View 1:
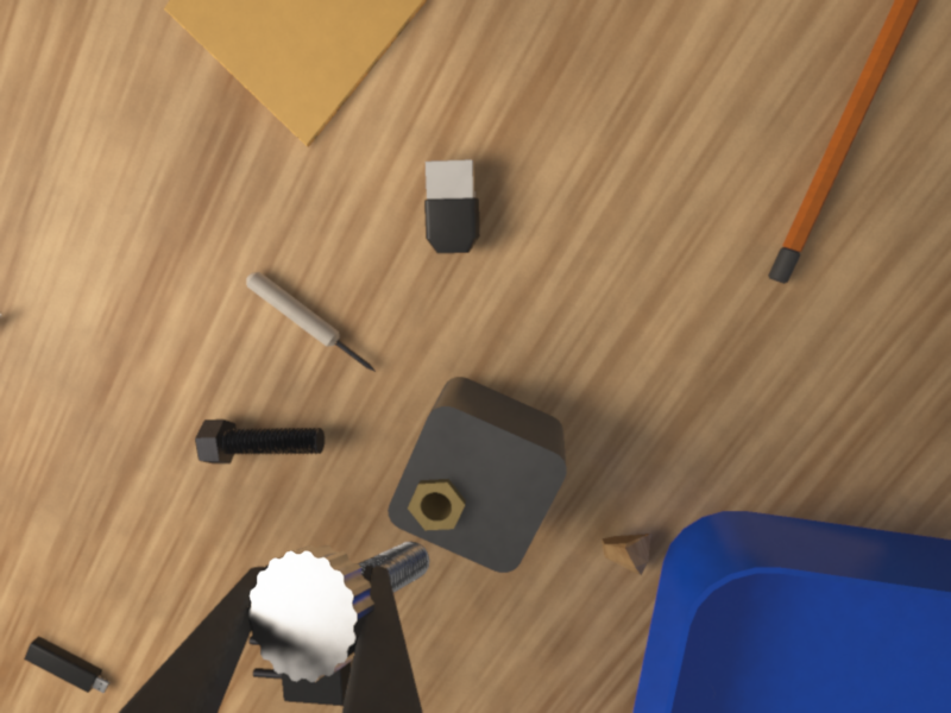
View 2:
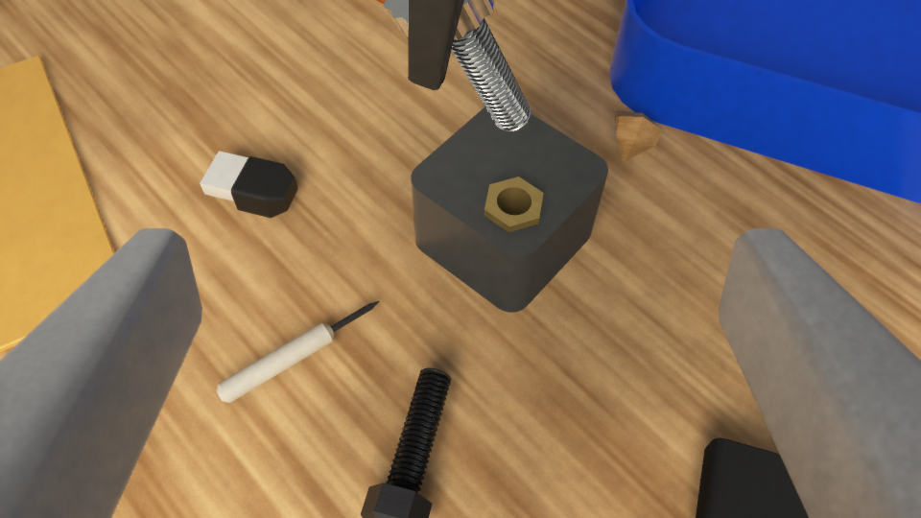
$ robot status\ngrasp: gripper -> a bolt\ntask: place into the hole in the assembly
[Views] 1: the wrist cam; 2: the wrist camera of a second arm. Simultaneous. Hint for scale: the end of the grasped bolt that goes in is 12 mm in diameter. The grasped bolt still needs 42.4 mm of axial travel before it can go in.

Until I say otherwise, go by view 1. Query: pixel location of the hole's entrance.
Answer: (436, 506)
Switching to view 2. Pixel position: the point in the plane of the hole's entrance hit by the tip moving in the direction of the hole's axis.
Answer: (504, 199)
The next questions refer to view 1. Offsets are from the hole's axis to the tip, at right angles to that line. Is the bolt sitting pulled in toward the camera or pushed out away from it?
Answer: Pulled in toward the camera, 3 mm.
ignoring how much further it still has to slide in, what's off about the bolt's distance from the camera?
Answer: it's too close
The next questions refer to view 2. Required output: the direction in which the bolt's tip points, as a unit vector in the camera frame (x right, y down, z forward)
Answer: [0.37, 0.40, 0.84]
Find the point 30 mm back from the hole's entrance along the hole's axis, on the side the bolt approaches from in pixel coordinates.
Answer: (520, 145)
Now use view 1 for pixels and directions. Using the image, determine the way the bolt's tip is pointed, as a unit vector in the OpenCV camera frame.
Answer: [0.32, 0.10, 0.94]
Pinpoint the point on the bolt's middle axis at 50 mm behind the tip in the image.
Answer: (328, 602)
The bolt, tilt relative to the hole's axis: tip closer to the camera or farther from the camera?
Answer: farther
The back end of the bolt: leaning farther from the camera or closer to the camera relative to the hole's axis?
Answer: closer
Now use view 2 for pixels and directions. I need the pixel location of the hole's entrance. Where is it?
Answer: (514, 201)
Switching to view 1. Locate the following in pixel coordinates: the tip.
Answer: (413, 559)
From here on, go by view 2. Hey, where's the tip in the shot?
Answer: (513, 116)
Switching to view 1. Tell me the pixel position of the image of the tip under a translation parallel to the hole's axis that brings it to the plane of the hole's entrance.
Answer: (435, 498)
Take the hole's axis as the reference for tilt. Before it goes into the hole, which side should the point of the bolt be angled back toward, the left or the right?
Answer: It should be angled back toward the left.
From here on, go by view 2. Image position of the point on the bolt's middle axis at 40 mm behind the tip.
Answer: (466, 32)
